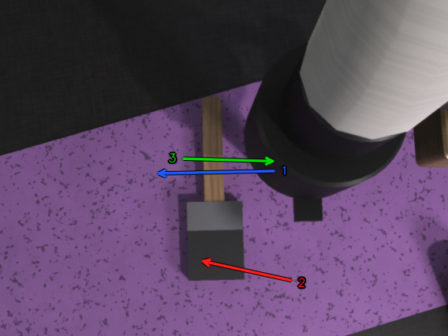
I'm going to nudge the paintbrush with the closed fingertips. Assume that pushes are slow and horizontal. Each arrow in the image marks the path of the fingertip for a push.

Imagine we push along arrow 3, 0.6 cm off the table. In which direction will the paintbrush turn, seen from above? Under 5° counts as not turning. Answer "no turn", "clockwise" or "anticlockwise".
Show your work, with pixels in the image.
The push goes from (183, 158) to (272, 161).
In the image, it goes mostly right.
The center of mass is at (214, 206).
The push's line passes above the center of mass.
Pushing right, above the center of mass, turns it clockwise.
Answer: clockwise
